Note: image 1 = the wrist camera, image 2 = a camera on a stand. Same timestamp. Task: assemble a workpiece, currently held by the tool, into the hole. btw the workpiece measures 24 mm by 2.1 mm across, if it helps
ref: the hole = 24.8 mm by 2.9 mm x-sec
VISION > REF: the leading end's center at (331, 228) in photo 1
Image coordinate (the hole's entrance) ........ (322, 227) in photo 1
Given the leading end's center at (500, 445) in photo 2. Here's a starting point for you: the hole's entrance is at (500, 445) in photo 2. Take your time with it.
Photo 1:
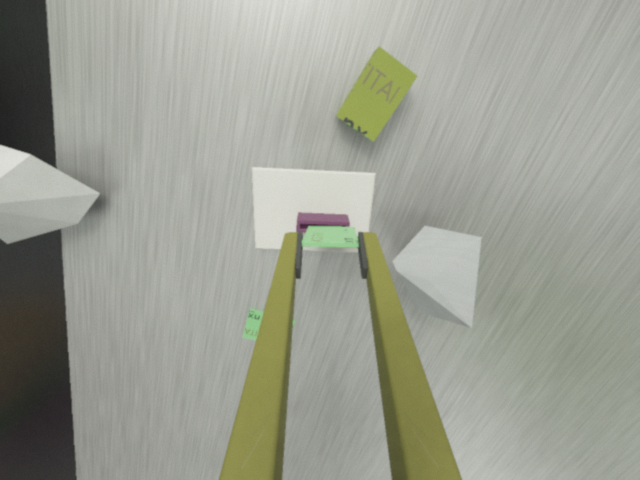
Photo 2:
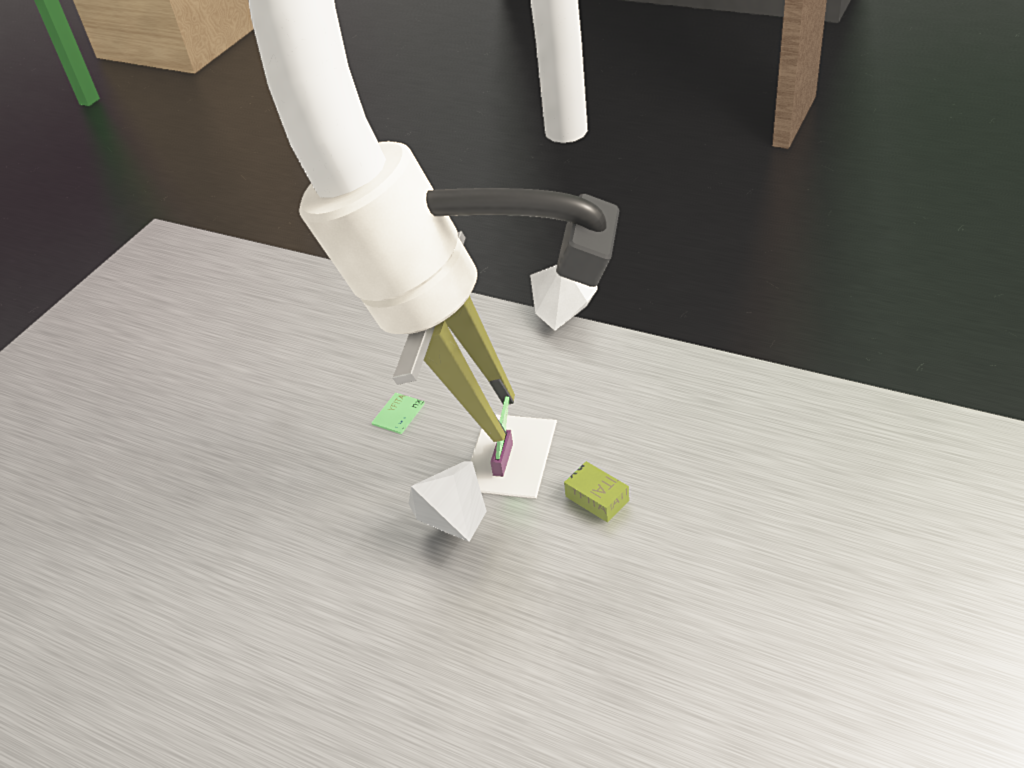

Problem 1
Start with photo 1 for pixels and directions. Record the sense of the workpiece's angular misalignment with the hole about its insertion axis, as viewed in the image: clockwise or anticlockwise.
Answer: anticlockwise
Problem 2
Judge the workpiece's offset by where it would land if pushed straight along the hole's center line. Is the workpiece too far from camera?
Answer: No
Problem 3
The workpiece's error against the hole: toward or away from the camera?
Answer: Toward
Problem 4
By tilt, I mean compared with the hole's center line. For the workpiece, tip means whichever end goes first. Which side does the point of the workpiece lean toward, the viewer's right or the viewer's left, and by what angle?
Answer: The viewer's right, 2.7°
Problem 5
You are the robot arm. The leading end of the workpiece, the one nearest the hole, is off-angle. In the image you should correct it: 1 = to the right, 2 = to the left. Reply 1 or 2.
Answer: 2
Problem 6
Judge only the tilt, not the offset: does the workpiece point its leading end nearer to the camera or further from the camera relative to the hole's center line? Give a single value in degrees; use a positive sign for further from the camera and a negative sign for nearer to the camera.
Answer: 9.3
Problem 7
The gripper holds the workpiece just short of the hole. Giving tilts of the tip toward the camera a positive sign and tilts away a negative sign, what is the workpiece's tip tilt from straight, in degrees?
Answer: -9.3°
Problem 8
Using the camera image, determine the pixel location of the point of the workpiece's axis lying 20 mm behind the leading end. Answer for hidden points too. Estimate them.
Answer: (330, 237)
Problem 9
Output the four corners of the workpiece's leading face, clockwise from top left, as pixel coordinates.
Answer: (308, 226), (354, 226), (354, 230), (308, 230)
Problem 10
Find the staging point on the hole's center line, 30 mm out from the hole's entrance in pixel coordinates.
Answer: (323, 251)
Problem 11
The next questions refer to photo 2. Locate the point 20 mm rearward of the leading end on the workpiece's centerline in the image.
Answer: (502, 423)
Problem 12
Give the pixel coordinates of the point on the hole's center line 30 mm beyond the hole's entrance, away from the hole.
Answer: (495, 413)
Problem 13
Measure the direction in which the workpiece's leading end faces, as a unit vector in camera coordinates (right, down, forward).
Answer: [-0.07, 0.74, 0.67]
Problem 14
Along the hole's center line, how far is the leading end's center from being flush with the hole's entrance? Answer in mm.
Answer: 5 mm
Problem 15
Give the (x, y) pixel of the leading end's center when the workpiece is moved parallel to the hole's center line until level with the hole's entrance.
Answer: (501, 450)
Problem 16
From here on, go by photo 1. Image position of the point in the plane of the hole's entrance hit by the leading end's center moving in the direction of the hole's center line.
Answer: (331, 225)
